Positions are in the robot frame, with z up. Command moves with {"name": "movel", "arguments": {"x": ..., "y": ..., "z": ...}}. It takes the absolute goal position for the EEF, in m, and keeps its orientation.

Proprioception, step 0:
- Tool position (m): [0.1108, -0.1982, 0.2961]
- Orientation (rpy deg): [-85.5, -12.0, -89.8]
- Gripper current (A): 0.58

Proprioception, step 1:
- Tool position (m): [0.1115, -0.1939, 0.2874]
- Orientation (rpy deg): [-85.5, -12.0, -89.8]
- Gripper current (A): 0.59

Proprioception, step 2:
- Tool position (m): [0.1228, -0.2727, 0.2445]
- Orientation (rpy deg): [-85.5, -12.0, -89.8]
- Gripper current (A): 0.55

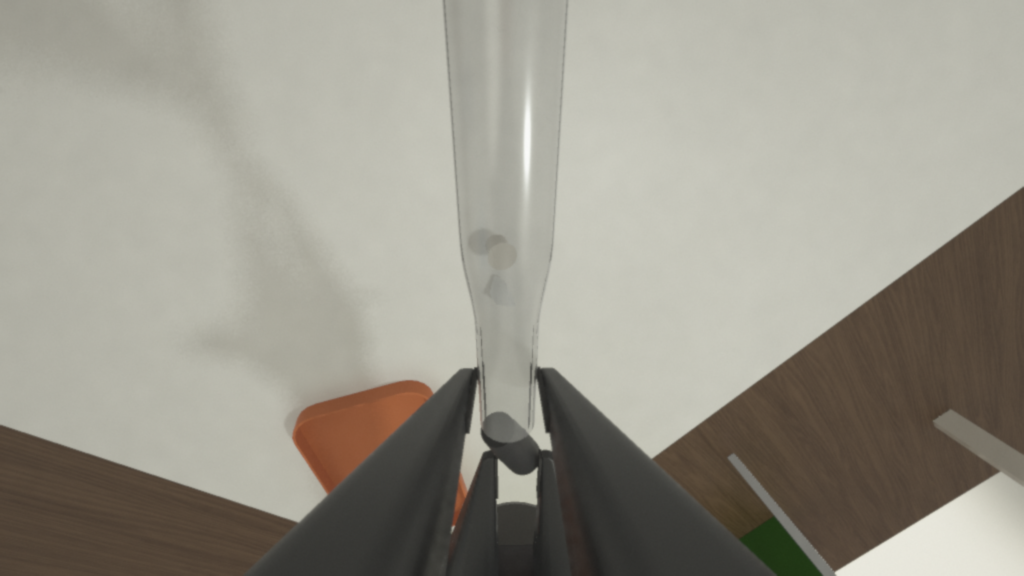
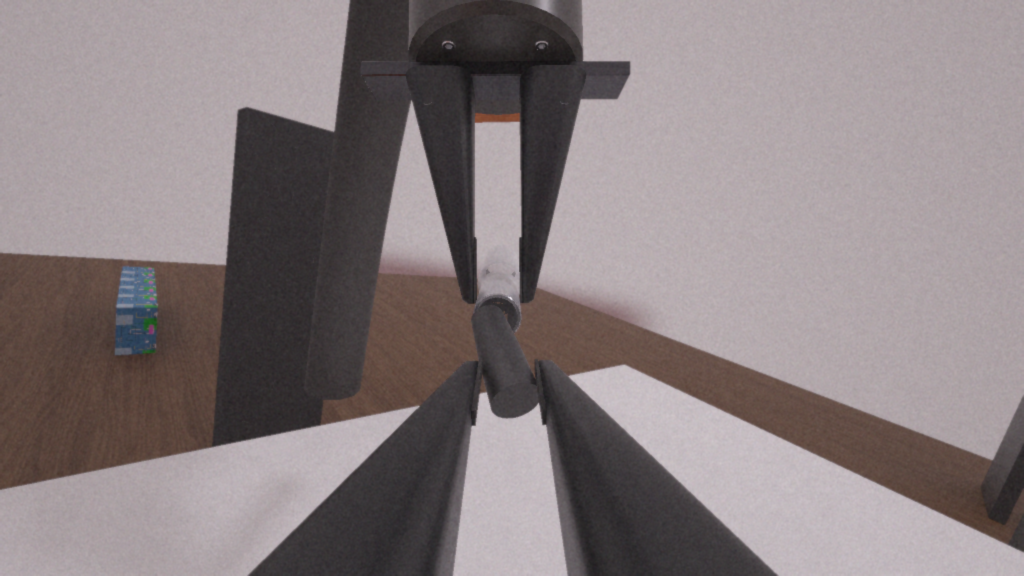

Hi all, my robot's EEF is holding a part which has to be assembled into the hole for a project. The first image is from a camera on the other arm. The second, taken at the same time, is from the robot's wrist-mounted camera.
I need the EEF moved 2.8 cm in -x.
{"name": "movel", "arguments": {"x": 0.0948, "y": -0.2727, "z": 0.2445}}

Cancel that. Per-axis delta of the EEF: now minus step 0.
[0.0120, -0.0745, -0.0516]

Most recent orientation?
[-85.5, -12.0, -89.8]
